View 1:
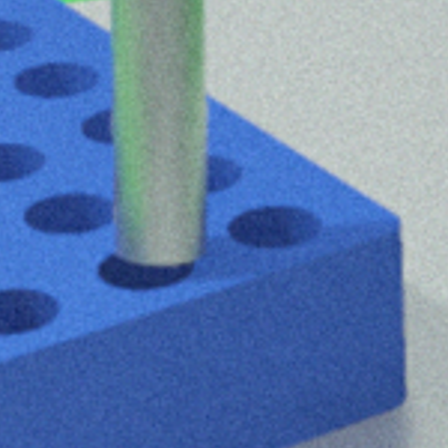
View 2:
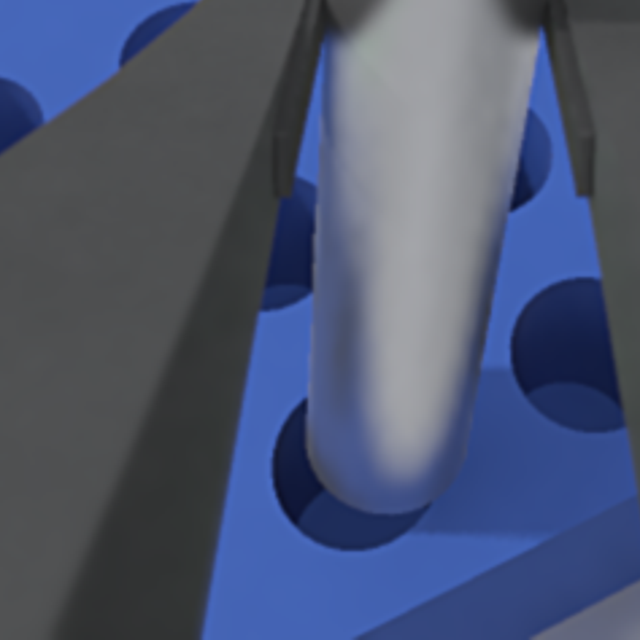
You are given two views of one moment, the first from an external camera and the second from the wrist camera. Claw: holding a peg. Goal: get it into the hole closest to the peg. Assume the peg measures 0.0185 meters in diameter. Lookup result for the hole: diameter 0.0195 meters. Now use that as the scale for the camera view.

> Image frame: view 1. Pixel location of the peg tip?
(161, 250)
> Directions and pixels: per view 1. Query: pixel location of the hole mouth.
(145, 268)
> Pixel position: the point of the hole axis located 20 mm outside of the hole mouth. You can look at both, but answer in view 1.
(138, 177)
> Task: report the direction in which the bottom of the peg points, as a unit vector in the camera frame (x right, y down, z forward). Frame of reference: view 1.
[-0.03, 0.93, 0.37]
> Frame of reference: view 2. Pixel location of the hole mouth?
(356, 461)
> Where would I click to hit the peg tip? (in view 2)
(387, 434)
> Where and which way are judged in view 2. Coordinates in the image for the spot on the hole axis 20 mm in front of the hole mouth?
(350, 392)
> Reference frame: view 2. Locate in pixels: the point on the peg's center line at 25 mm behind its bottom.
(401, 308)
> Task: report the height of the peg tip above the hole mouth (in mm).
3
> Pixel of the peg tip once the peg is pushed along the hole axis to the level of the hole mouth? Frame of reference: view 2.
(387, 443)
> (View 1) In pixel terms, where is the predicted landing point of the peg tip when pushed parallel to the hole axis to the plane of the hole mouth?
(162, 261)
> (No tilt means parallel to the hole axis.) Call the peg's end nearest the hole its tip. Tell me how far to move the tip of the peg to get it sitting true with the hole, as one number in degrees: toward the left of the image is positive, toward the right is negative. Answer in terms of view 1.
-3°
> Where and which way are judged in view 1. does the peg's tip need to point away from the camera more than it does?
yes
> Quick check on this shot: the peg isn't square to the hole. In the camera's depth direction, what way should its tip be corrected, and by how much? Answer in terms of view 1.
Away from the camera, 9°
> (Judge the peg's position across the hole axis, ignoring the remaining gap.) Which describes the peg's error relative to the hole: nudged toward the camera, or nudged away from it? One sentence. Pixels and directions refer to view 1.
It's nudged away from the camera.
